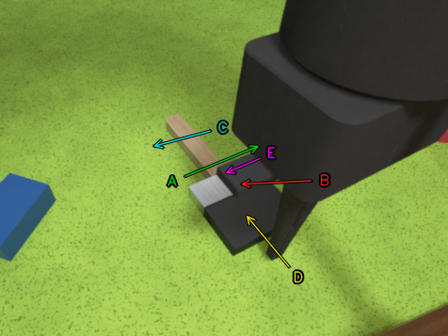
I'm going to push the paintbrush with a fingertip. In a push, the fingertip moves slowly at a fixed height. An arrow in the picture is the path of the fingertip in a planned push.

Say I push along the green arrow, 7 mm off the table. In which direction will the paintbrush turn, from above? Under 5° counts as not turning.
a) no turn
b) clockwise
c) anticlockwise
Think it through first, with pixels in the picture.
The push goes from (185, 176) to (257, 146).
In the picture, it goes mostly right.
The center of mass is at (225, 184).
The push's line passes above the center of mass.
Pushing right, above the center of mass, turns it clockwise.
Answer: b
